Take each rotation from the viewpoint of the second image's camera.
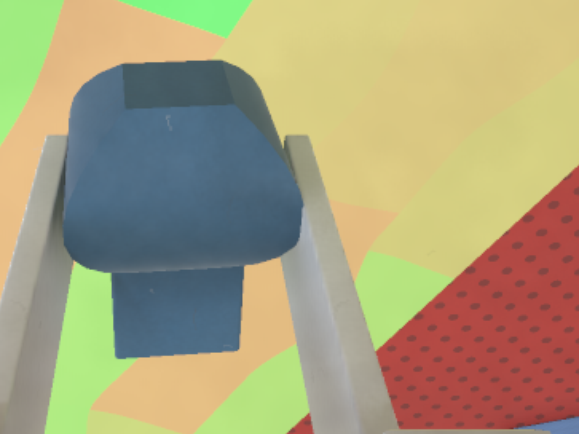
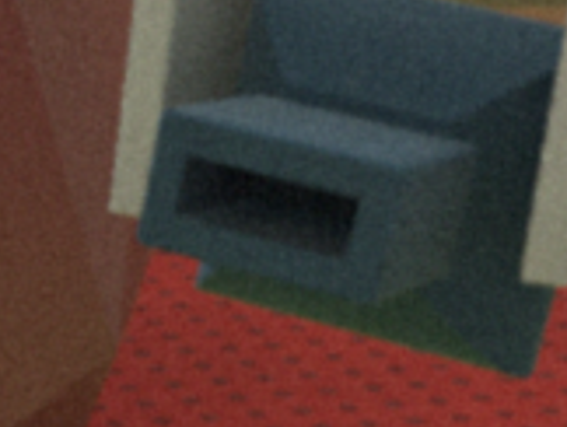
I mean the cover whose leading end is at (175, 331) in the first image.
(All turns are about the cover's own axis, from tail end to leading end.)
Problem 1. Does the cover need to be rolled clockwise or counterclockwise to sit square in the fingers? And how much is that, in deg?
Counterclockwise, 5°
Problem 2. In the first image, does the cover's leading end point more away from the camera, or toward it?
Away
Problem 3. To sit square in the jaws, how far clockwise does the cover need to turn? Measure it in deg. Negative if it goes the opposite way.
-5
